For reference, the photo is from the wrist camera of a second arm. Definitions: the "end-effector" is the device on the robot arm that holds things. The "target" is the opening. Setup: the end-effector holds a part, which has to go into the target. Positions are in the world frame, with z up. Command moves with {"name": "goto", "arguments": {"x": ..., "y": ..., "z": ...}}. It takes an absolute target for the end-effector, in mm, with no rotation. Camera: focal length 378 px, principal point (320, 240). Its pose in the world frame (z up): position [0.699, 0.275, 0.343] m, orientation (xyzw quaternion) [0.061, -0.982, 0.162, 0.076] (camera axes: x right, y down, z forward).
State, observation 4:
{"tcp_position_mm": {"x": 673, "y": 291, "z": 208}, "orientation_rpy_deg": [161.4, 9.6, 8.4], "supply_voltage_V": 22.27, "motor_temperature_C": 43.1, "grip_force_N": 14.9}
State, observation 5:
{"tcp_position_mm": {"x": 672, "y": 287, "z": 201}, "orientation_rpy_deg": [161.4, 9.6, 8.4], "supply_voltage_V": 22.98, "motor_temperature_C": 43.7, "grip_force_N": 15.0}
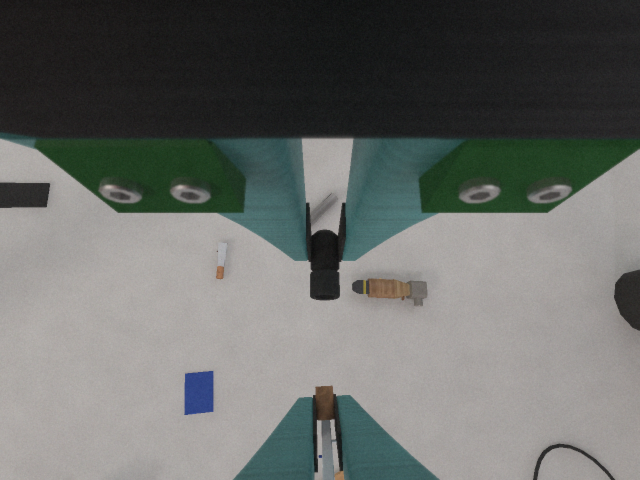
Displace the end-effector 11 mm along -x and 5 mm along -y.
{"name": "goto", "arguments": {"x": 661, "y": 282, "z": 201}}
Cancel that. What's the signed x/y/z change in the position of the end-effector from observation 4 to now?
{"x": -1, "y": -4, "z": -7}
